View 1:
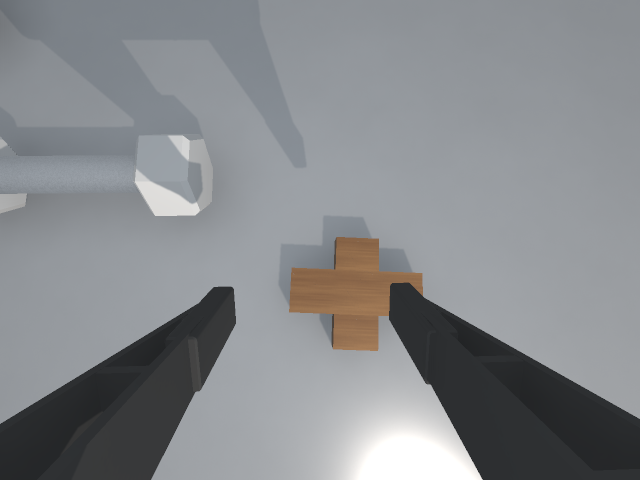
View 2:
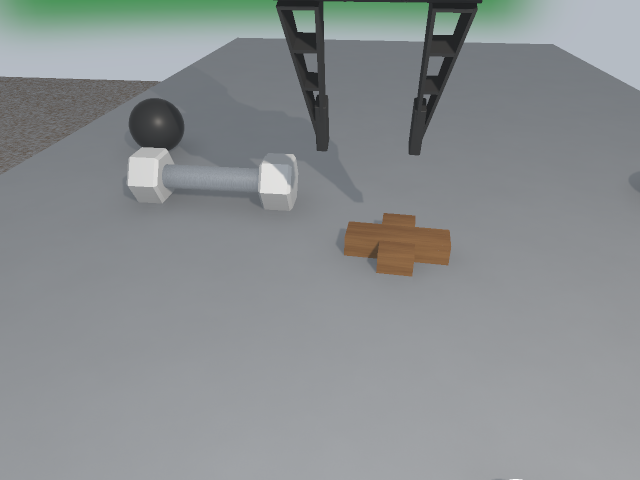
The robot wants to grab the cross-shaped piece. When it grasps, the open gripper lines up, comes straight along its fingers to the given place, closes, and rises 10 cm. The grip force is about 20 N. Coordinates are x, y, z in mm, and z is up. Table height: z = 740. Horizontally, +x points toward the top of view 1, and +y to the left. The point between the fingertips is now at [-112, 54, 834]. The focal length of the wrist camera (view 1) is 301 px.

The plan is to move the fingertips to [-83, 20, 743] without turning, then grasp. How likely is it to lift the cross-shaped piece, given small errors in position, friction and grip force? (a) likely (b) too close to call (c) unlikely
c
